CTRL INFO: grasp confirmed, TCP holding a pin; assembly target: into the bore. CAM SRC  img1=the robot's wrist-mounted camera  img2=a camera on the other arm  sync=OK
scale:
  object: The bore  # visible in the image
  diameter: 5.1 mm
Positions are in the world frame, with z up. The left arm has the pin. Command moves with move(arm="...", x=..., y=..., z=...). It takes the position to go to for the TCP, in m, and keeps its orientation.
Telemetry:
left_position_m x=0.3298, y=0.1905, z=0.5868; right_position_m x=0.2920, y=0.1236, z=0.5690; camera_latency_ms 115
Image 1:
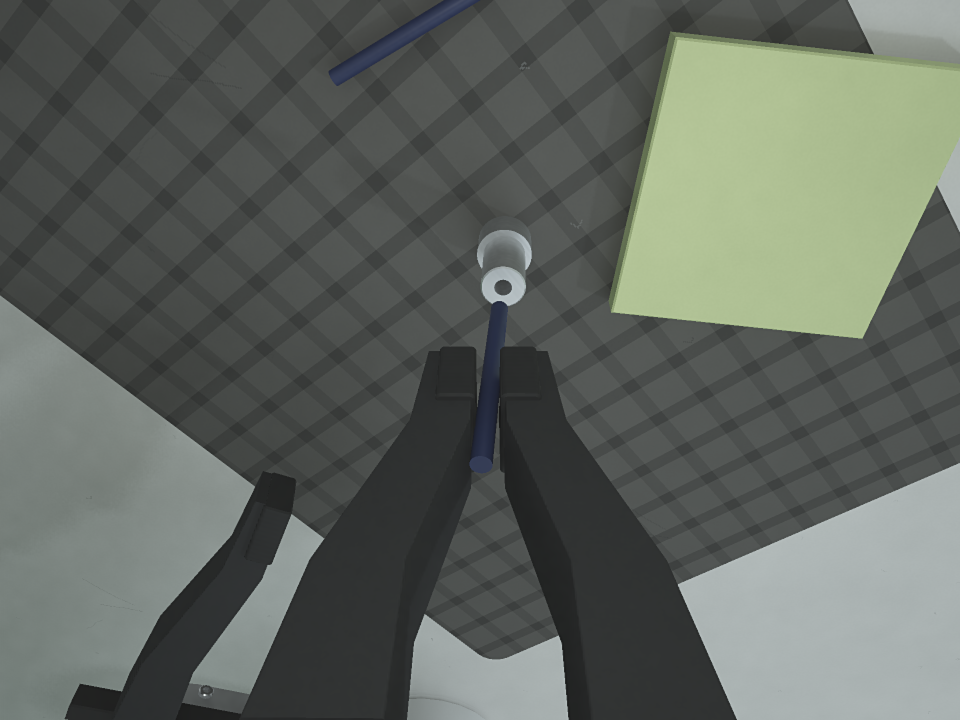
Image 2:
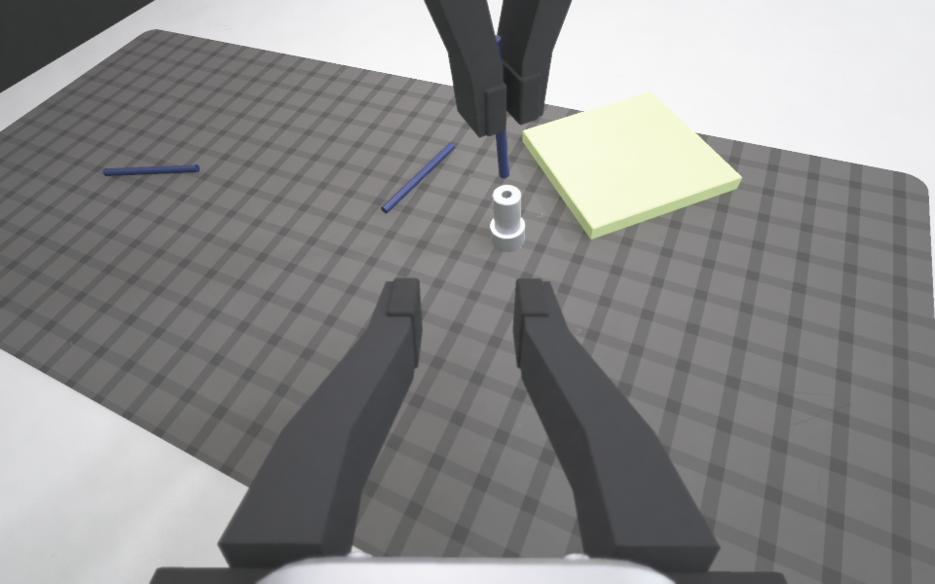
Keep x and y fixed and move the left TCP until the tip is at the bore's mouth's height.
move(arm="left", x=0.3298, y=0.1905, z=0.5748)
